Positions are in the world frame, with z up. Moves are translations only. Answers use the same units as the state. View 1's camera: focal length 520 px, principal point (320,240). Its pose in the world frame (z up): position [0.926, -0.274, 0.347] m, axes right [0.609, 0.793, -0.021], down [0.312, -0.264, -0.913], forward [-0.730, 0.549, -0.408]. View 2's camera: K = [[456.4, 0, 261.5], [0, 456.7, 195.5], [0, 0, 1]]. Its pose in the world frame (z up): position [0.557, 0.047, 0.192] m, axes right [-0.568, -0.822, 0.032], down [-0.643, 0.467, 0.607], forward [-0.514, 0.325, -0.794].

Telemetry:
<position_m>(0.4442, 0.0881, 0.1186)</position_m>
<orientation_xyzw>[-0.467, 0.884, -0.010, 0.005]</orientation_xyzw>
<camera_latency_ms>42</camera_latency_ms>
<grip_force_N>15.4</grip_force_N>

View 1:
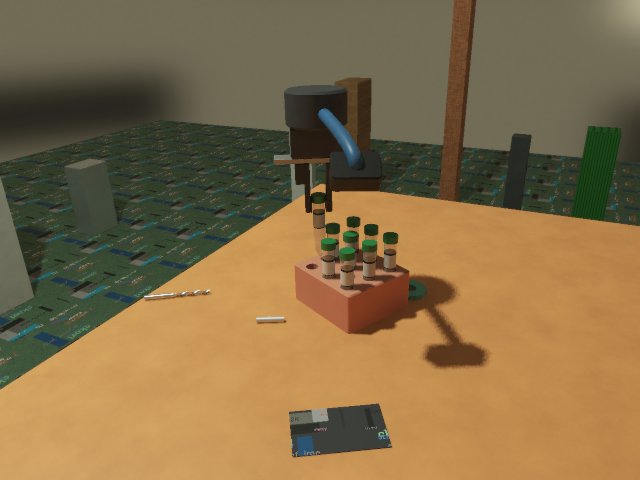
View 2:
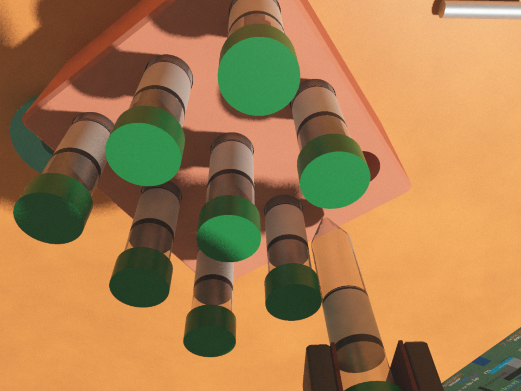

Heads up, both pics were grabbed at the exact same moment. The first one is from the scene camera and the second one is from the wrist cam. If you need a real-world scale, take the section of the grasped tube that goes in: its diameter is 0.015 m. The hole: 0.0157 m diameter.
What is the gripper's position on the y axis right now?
0.0881 m
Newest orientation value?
[-0.467, 0.884, -0.010, 0.005]
